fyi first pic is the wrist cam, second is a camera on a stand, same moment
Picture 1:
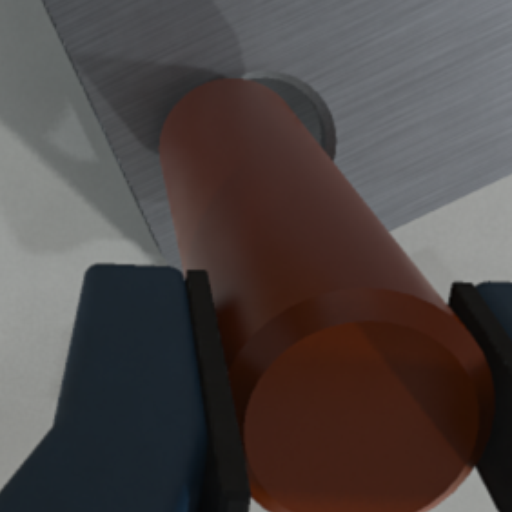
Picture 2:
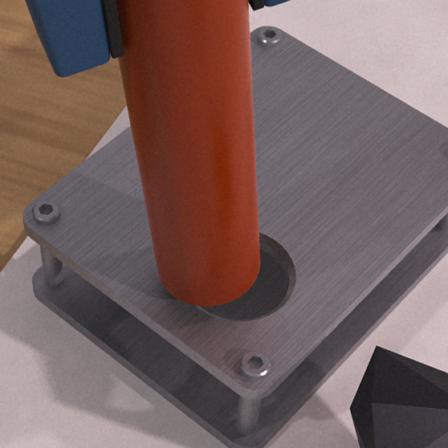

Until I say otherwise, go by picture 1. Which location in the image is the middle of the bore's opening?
(260, 149)

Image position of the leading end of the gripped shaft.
(228, 144)

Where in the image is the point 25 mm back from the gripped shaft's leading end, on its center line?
(248, 188)

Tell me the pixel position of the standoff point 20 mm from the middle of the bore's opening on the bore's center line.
(295, 181)

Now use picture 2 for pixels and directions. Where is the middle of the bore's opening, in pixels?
(237, 273)

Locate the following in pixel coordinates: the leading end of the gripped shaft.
(209, 267)

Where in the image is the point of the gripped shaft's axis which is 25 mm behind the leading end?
(201, 200)

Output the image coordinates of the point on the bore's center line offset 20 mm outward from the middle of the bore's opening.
(243, 217)

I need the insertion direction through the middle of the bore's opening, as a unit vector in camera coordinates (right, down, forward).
[-0.04, 0.58, 0.82]

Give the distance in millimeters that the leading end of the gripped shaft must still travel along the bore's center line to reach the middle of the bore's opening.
3.3 mm

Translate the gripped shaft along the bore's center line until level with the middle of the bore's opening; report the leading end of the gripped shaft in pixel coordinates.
(208, 276)

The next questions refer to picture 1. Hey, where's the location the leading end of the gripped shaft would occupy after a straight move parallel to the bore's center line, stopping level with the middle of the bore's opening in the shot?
(223, 139)

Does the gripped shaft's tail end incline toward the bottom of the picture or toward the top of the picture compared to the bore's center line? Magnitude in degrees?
0°

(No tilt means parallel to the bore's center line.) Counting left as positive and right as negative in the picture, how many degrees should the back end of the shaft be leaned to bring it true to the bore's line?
-7°

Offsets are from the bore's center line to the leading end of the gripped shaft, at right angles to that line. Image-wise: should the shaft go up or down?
Down

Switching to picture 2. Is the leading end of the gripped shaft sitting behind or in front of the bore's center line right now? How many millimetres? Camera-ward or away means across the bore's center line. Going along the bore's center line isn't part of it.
1.6 mm in front

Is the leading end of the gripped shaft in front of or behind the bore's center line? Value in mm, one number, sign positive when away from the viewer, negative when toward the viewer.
-1.6
